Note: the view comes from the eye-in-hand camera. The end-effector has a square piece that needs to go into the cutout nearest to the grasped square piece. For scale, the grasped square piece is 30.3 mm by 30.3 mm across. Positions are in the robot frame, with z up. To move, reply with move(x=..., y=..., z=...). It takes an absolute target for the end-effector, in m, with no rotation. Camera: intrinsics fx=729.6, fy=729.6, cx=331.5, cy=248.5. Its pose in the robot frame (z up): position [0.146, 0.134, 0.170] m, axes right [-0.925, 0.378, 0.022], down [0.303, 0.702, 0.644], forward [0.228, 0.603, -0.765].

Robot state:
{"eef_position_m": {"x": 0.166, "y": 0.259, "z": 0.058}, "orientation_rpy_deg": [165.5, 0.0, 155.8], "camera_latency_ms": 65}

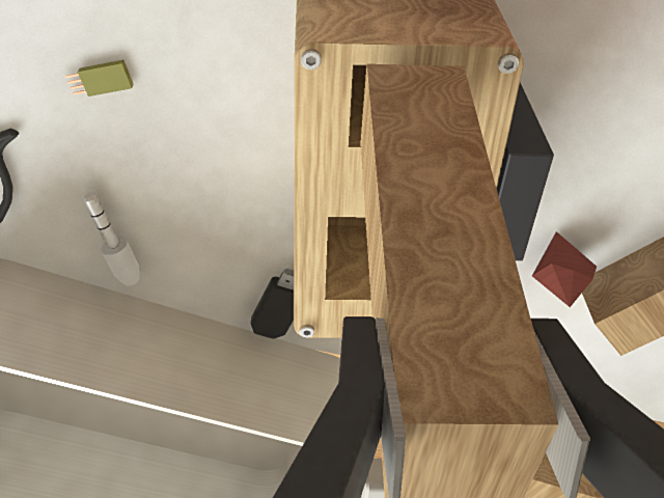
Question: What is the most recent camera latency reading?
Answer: 65 ms

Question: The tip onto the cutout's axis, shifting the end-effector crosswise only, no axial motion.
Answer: move(x=0.171, y=0.263, z=0.058)
